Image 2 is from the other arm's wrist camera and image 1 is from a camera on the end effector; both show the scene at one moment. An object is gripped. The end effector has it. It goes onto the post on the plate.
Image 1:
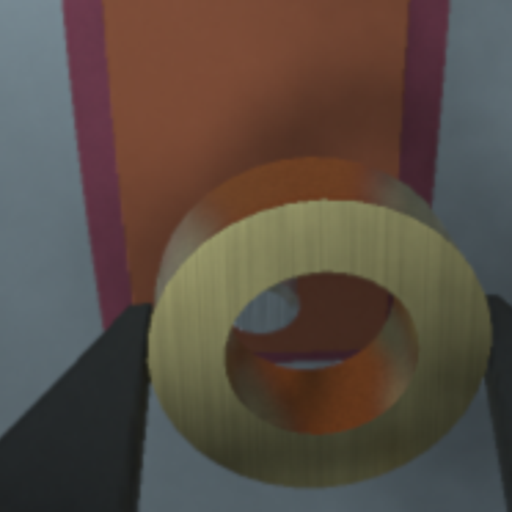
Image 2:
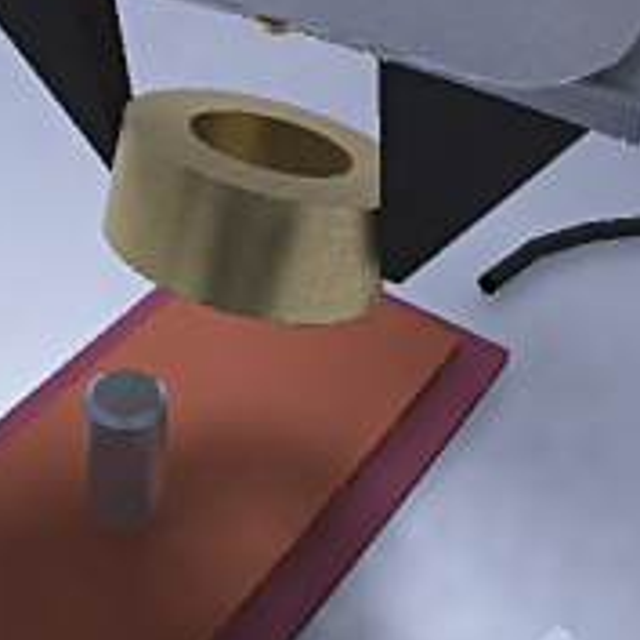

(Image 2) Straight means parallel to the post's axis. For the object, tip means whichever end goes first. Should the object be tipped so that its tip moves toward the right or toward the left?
Its tip should move toward the right.
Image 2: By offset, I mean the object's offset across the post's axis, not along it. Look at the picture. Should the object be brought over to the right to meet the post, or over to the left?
left
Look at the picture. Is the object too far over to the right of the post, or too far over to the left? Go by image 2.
right
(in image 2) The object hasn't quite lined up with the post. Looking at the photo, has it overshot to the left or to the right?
It has overshot to the right.
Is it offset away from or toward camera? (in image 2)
Away
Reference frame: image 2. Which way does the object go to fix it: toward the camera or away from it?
Toward the camera, 12.8 mm.
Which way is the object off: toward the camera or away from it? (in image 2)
Away from the camera, 12.8 mm.
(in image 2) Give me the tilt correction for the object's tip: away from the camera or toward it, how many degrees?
Away from the camera, 13°
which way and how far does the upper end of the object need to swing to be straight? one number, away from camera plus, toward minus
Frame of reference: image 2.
-13°
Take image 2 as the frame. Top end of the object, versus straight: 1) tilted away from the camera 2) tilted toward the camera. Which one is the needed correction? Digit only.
2
